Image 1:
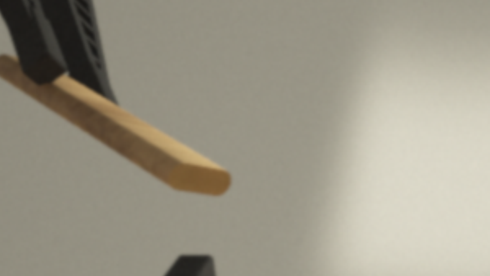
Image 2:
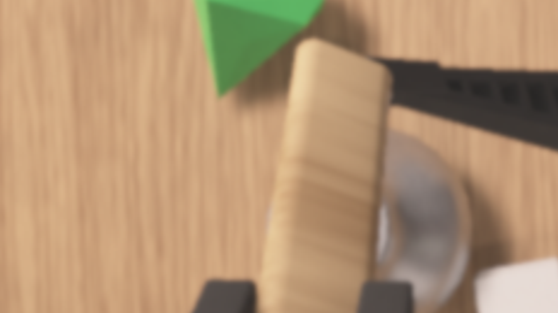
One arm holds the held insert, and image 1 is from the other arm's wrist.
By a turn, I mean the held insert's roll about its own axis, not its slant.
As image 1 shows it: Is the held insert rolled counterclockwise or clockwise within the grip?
counterclockwise
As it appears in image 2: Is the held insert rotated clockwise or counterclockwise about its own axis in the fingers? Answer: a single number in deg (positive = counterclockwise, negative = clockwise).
-26.1
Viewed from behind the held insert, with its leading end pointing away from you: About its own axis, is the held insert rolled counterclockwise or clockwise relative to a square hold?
clockwise
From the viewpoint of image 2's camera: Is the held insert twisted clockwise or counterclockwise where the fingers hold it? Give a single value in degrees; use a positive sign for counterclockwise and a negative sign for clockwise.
-26.1
